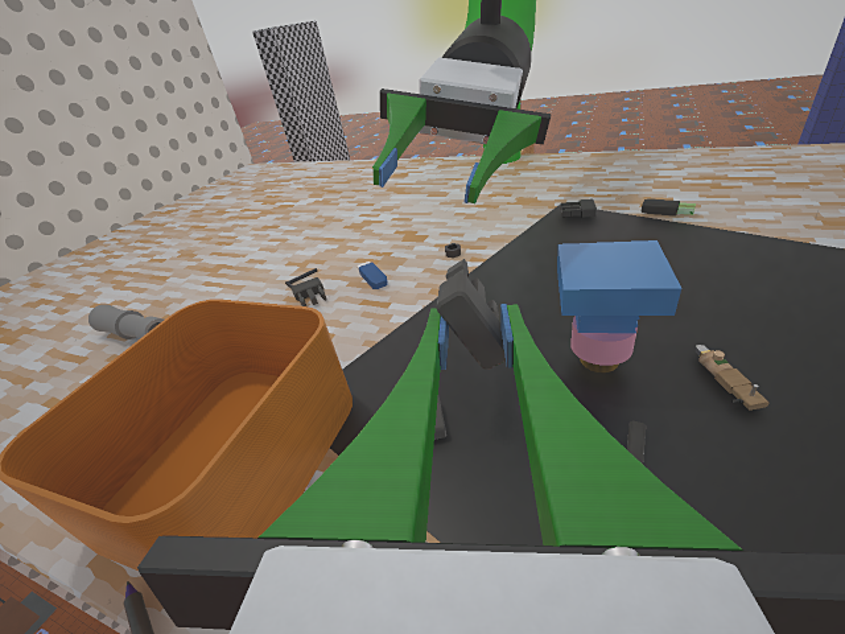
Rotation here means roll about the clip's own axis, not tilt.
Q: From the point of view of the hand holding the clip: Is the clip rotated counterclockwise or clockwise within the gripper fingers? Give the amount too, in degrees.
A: Counterclockwise, 31 degrees
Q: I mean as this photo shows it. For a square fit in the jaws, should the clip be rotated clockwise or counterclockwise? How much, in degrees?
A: Clockwise, 31 degrees
